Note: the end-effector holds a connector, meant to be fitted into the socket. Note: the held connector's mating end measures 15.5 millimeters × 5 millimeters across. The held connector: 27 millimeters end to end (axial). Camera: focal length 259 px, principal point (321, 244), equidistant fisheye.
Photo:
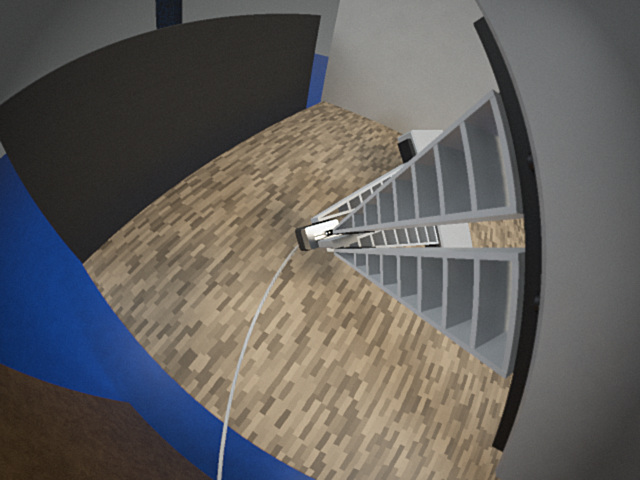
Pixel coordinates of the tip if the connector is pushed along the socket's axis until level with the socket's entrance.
(324, 241)
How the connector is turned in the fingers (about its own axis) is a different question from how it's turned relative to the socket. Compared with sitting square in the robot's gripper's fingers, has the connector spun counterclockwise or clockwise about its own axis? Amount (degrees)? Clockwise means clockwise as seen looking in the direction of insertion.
13° counterclockwise
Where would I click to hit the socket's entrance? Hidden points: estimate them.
(324, 234)
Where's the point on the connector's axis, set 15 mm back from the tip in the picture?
(337, 241)
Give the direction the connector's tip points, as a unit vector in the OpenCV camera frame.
[-0.37, 0.01, 0.93]
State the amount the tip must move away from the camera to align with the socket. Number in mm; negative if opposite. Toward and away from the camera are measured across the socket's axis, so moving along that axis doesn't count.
0.6
